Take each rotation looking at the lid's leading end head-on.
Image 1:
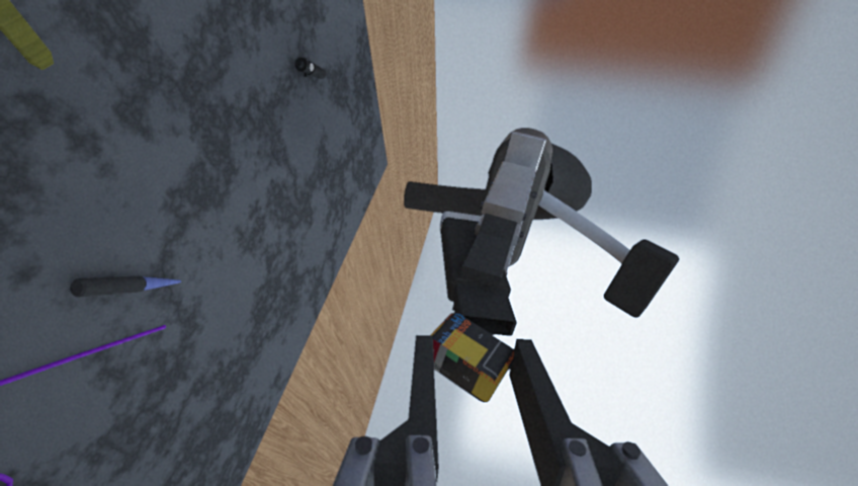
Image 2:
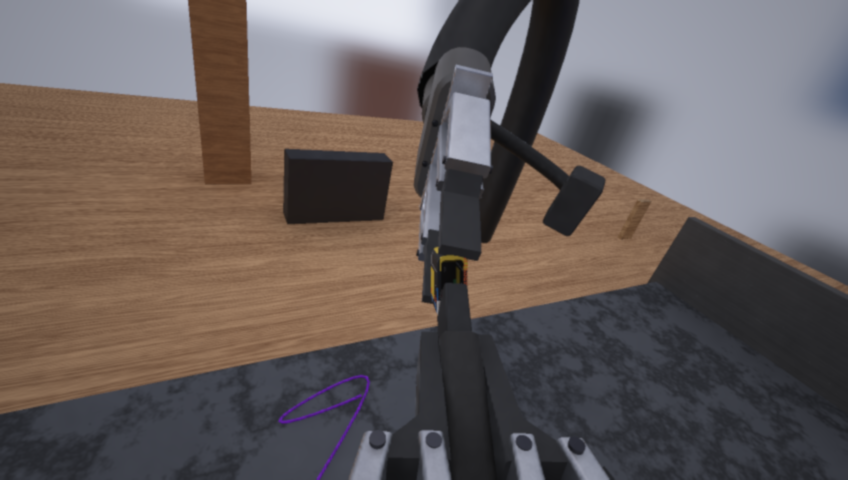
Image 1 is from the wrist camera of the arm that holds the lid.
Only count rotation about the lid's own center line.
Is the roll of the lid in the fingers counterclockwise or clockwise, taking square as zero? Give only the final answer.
Counterclockwise
